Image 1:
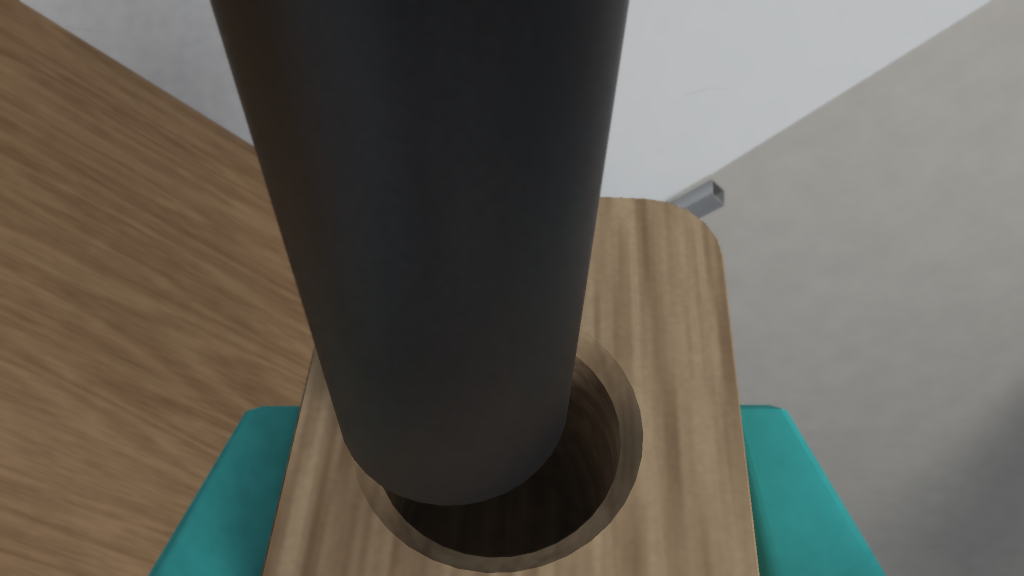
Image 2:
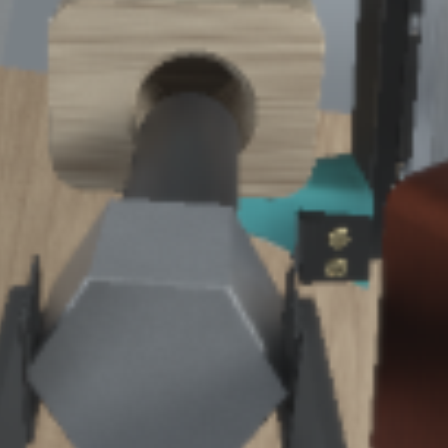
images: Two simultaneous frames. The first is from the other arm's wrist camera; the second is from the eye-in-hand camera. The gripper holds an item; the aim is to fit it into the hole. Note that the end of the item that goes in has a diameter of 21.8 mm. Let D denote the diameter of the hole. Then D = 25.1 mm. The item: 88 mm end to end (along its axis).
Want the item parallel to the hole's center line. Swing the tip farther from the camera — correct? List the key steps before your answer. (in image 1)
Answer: If it were straight, the item would be seen about 28° from end-on
It's seen about 30° from end-on
Its back end leans 30 - 28 = 2° farther from the camera, so its tip points closer to the camera
=> yes
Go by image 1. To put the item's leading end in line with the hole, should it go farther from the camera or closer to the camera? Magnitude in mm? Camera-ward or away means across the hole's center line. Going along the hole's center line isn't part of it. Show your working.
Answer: Image 1: tip at [453, 396], hole at [497, 425]
Image 2: tip at [189, 140], hole at [191, 113]
Let g be the gap along the axis, d the offset away from image 1's camera, and s the offset to the right in image 1
s ≈ -4.0 mm
In image 1 it looks 2.9 mm out along the axis: 0.44 g + 0.9 d + 0.05 s = 2.9
In image 2 it looks -0.2 mm across the axis (right is positive): -0.99 d - 0.14 s = -0.2
Solving: g = 5.5 mm, d = 0.8 mm
=> 0.8 mm closer
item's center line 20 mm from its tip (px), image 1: [444, 262]
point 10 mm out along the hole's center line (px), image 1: [495, 376]
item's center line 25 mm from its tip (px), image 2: [182, 189]
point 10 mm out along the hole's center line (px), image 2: [190, 131]
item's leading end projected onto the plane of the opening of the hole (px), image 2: [189, 130]
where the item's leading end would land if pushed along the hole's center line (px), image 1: [456, 421]
